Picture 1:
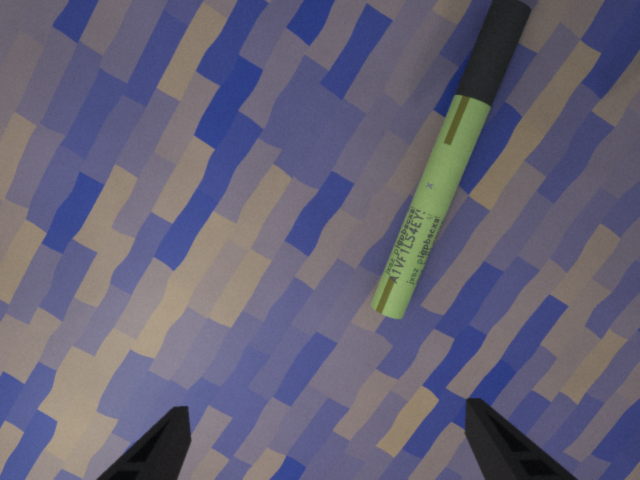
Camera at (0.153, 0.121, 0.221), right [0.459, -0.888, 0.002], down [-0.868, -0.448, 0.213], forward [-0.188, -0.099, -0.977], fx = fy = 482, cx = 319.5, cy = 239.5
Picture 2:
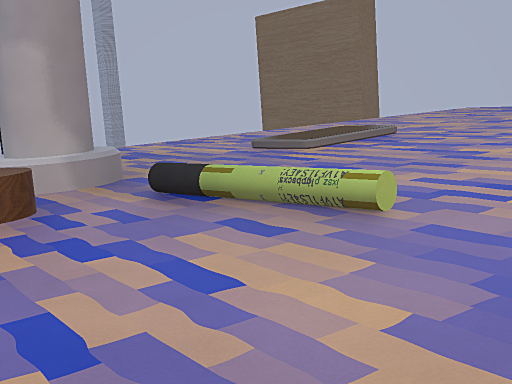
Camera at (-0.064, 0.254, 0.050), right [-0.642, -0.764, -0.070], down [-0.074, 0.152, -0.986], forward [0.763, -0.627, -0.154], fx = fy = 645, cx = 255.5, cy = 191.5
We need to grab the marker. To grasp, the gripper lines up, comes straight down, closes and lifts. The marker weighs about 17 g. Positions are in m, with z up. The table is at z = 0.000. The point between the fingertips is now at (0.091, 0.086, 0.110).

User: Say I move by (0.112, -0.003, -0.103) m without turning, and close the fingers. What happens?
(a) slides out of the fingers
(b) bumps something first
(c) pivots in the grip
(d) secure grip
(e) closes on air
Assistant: d

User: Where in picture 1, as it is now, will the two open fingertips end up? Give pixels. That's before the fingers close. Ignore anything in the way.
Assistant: (368, 73) and (535, 68)

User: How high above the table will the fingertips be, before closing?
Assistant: 0.006 m
